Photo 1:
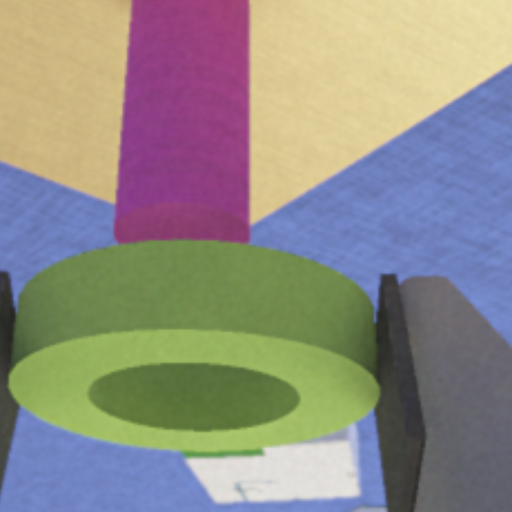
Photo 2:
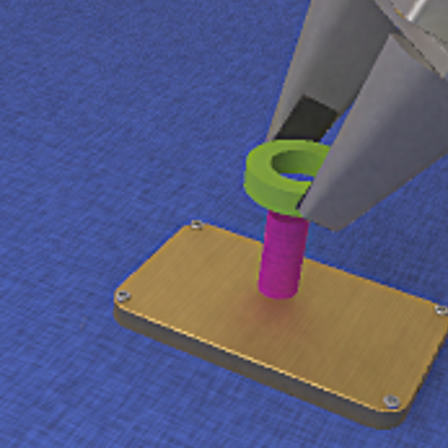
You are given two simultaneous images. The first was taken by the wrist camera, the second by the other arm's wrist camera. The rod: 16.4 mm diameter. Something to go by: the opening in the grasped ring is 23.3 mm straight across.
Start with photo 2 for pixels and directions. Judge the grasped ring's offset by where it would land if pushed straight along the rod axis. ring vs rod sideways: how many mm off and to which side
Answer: 1.8 mm, right
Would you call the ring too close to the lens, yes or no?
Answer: Yes
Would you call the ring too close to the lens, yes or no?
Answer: Yes
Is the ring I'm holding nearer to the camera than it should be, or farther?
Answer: It's nearer than it should be.
